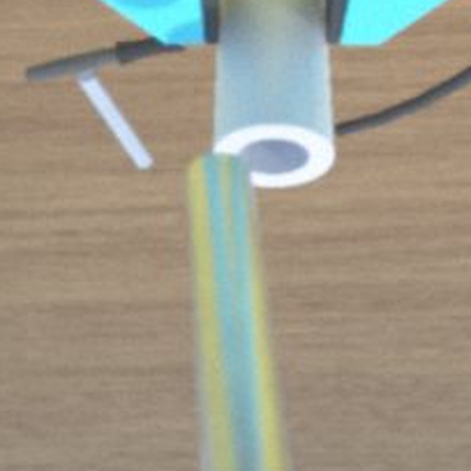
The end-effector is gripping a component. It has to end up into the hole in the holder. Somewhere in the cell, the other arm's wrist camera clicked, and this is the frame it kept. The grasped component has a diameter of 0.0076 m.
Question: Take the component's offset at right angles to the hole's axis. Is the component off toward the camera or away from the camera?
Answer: toward the camera
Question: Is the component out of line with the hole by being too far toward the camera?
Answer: Yes
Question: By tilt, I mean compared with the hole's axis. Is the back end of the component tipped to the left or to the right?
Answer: right
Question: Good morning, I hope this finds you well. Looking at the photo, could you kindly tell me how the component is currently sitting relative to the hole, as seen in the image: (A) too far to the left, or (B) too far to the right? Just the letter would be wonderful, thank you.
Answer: A
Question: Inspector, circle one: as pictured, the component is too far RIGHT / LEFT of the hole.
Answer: Left
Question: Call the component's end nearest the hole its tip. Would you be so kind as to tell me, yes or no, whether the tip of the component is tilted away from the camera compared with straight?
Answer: Yes
